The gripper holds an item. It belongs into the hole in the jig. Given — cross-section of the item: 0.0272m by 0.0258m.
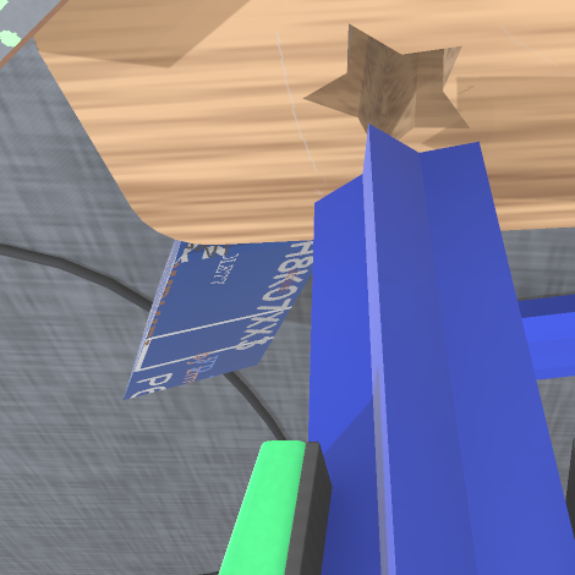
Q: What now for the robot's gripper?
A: Tilt the item's rear end 6° left and 10° away from the camera, pivoting on its tip. Roll it 3° counterclockwise, as seen from its rear end. Shift the item 3.4 mm left and 7.7 mm towards the camera. Then push it straight in.
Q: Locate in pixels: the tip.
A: [407, 192]
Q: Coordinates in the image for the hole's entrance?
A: [392, 93]
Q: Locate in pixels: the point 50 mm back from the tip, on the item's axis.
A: [439, 480]
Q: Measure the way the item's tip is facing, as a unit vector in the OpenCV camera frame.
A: [-0.14, -0.64, 0.76]
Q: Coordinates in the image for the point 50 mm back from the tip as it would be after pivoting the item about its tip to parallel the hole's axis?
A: [386, 516]
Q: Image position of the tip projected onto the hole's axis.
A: [387, 156]
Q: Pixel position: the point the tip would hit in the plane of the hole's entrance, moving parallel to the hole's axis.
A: [411, 130]
